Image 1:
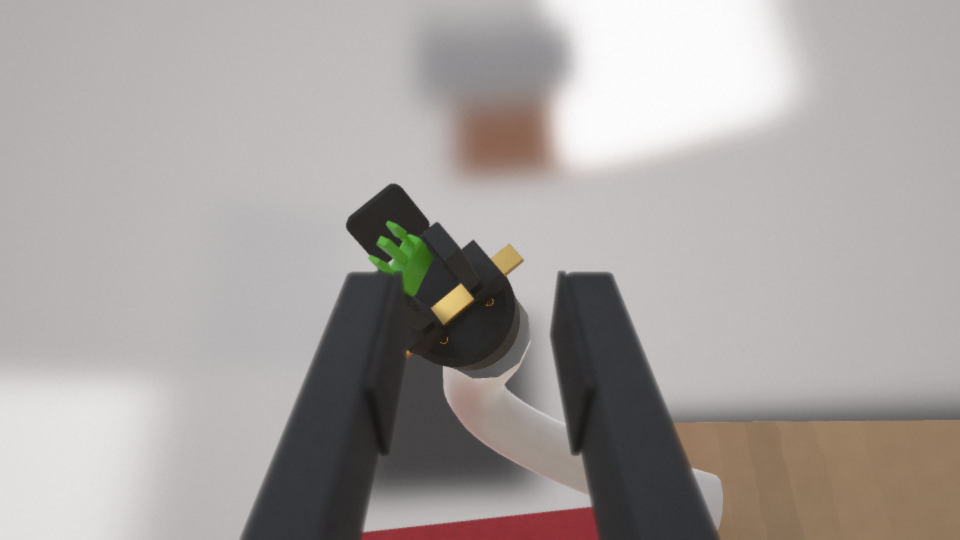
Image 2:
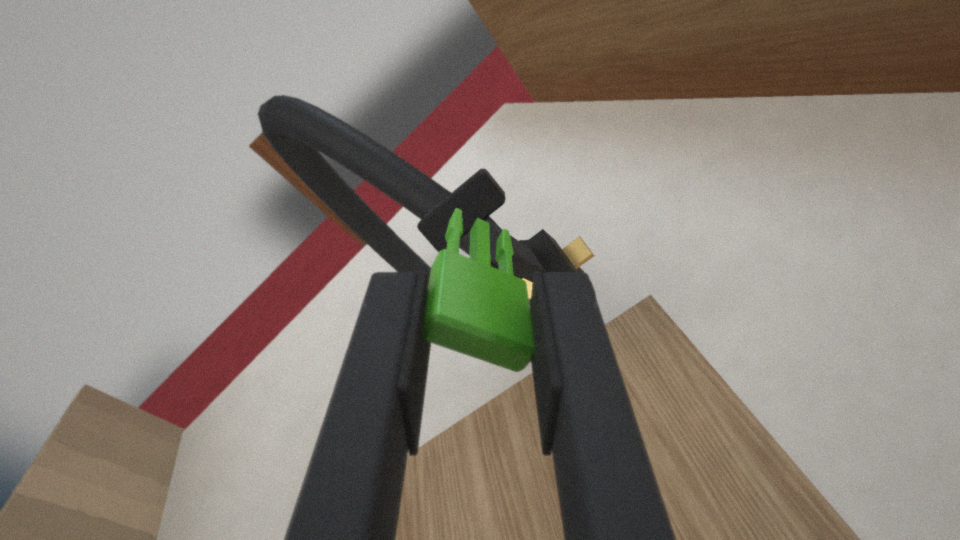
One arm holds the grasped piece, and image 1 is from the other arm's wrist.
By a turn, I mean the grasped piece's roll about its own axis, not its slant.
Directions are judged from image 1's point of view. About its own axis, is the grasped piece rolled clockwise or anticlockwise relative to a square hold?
Anticlockwise

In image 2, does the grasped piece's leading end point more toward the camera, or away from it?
Away
